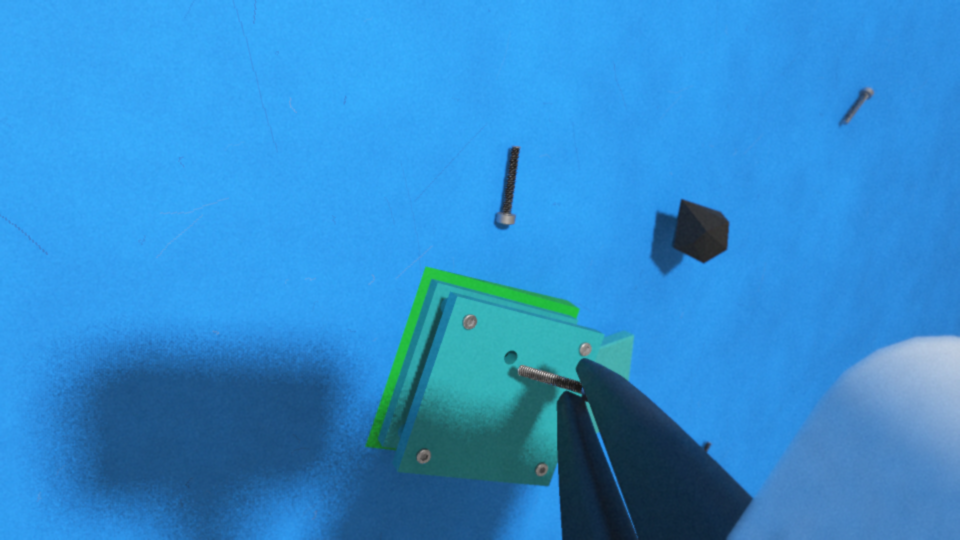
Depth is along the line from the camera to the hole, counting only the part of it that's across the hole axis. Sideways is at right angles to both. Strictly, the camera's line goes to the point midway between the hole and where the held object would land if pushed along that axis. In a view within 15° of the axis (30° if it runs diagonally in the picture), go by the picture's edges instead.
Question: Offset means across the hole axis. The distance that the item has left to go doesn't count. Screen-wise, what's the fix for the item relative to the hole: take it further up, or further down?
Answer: Take it further up on the screen.

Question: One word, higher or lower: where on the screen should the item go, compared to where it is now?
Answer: higher

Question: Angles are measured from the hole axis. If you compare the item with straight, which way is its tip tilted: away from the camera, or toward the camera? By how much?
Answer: Toward the camera, 20.5 degrees

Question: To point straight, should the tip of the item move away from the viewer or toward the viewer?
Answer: away

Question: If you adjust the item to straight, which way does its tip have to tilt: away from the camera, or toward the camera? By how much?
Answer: Away from the camera, 20.5 degrees

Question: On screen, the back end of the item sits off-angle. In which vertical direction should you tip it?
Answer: Down

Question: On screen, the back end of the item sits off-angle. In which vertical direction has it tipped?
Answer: Up

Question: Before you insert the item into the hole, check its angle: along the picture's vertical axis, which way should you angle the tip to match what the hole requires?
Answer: Up
